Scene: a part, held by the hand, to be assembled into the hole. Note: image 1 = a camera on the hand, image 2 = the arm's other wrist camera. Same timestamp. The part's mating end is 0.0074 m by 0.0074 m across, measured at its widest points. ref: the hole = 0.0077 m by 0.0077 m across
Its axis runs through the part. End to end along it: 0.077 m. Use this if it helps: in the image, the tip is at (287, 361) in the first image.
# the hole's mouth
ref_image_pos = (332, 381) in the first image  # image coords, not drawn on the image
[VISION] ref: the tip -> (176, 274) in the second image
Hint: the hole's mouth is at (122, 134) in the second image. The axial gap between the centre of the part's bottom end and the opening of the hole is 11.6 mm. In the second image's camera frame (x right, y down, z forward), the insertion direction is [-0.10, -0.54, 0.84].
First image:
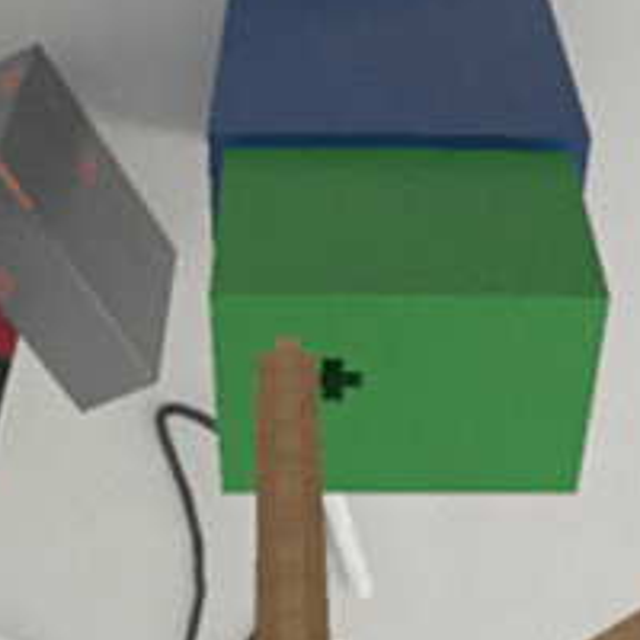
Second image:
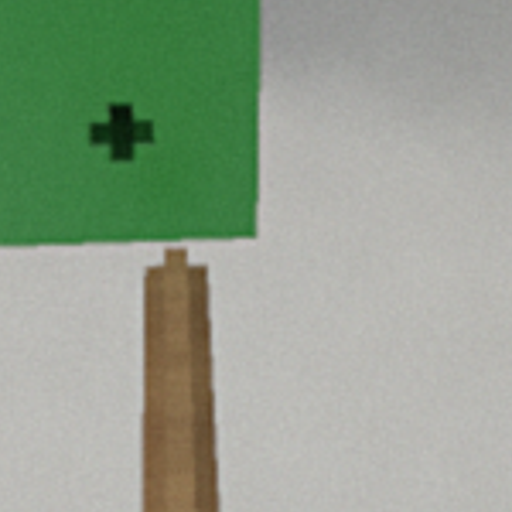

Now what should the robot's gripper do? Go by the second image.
Tilt the part's tail end 2 deg to the right and 4 deg nearer to the camera, pivoting on its tip. Move the part 5.5 mm to the left and 13.1 mm nearer to the camera. Then slide it straight in.
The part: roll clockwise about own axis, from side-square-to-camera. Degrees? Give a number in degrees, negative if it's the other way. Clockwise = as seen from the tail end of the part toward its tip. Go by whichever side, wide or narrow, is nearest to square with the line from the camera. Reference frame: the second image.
0
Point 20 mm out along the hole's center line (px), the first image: (332, 482)
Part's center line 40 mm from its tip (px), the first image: (291, 584)
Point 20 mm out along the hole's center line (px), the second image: (124, 211)
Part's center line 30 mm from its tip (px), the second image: (179, 442)
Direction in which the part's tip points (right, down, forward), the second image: [-0.06, -0.60, 0.80]
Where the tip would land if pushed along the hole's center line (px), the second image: (172, 227)
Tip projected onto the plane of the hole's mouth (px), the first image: (289, 306)
